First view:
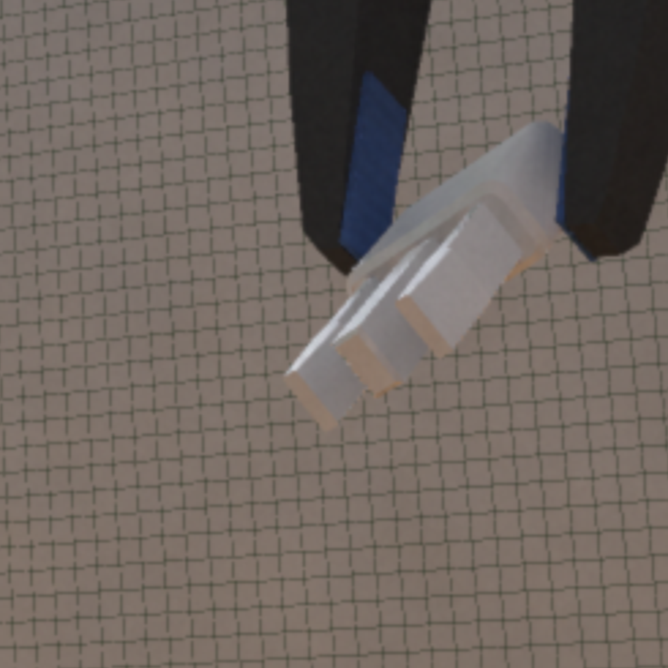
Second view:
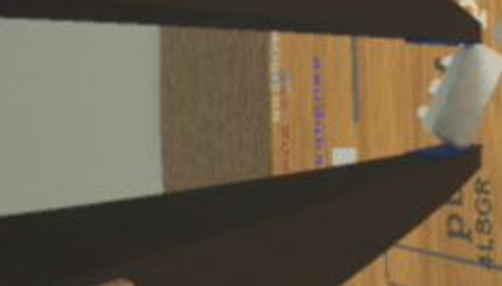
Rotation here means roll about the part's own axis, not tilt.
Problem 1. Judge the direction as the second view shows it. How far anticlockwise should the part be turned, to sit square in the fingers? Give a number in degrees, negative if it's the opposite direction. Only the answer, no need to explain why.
26

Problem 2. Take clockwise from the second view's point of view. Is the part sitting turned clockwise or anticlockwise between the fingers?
clockwise

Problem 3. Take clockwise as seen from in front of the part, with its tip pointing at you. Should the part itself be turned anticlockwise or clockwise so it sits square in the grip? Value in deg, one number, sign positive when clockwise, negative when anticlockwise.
26
